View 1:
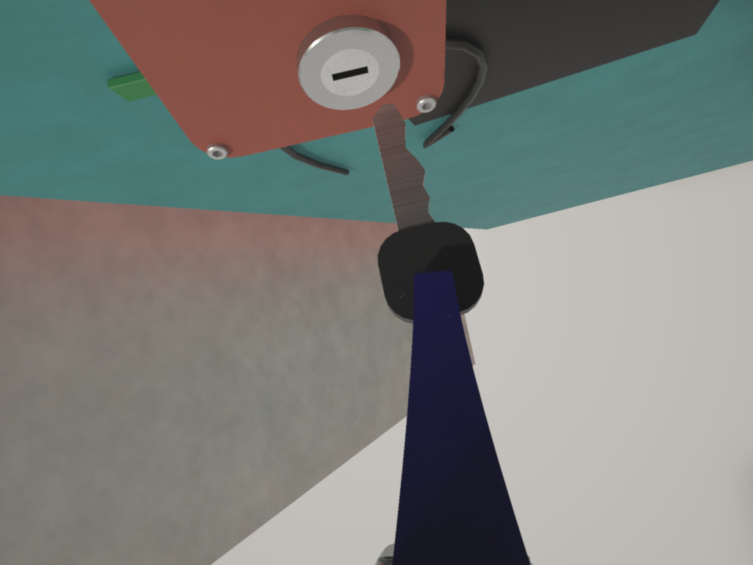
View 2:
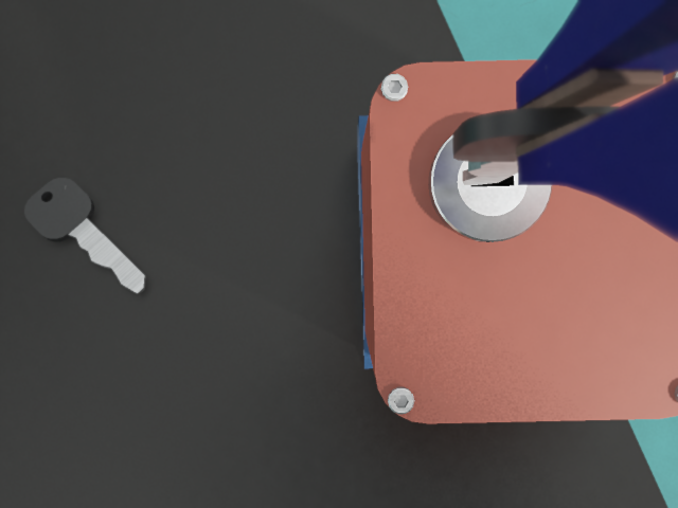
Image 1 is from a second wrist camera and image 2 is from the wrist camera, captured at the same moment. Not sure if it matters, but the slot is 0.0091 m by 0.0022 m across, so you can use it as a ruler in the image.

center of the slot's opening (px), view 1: (350, 73)
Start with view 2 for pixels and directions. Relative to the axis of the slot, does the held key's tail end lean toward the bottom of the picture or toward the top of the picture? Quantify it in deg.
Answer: up, 2°
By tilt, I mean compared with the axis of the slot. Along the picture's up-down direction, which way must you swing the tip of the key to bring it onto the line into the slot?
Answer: Upward
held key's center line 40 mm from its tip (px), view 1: (426, 257)
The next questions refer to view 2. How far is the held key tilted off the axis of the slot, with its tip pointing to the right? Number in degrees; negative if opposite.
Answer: 0
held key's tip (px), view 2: (471, 180)
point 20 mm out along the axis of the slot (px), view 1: (364, 136)
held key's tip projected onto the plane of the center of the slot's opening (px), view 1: (377, 64)
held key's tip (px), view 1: (388, 106)
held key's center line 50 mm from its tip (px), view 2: (557, 126)
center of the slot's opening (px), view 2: (492, 181)
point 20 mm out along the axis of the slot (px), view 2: (517, 171)
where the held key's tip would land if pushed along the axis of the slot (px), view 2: (458, 185)
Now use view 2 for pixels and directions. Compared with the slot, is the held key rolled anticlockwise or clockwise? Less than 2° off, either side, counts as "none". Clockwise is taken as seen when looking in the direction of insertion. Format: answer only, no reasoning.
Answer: none
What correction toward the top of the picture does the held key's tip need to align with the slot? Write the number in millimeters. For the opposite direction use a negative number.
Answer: 1
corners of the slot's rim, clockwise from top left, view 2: (470, 176), (513, 175), (514, 185), (470, 186)
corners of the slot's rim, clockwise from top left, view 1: (331, 74), (367, 65), (368, 72), (333, 80)
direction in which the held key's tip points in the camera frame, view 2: [0.01, 0.01, 1.00]
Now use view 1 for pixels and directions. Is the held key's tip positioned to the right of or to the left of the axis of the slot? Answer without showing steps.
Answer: right
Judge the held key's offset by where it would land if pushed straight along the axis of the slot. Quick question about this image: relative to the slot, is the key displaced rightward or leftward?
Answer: It's displaced rightward.
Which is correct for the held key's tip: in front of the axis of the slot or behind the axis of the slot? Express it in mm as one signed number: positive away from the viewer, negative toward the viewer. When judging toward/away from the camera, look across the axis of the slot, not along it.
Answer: 0
